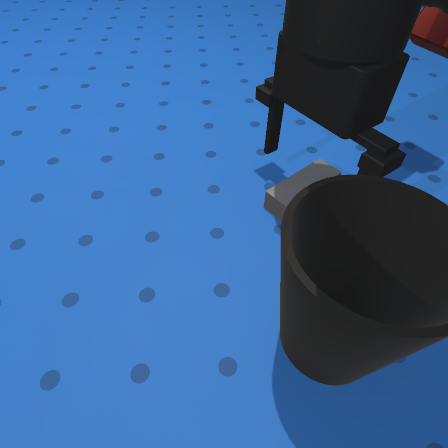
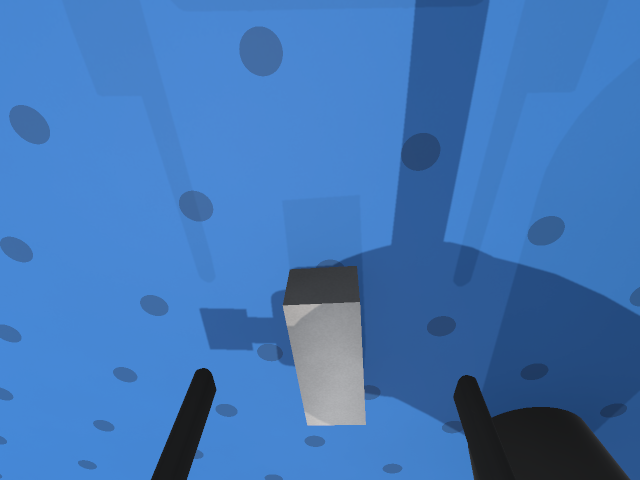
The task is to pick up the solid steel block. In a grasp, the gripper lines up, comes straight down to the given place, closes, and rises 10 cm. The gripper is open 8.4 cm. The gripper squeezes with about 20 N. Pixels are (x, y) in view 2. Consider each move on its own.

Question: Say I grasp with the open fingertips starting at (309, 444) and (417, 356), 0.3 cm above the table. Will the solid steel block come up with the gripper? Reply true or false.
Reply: false

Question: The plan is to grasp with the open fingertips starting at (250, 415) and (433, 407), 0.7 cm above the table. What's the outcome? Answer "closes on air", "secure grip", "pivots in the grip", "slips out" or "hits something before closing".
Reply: closes on air

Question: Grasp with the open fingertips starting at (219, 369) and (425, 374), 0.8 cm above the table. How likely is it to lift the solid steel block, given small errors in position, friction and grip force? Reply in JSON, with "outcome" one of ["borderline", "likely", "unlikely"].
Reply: {"outcome": "likely"}

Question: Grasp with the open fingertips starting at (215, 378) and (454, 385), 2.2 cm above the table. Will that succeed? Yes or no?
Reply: No
